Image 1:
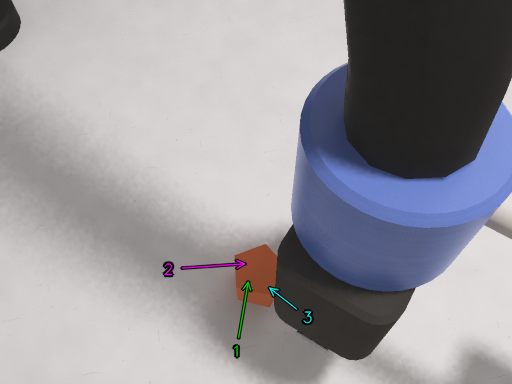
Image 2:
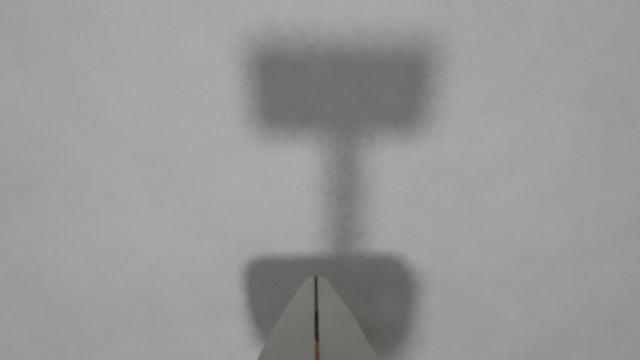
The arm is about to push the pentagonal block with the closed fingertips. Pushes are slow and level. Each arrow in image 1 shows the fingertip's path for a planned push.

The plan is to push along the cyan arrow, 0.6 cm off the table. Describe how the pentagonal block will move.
It slides along with almost no turn.
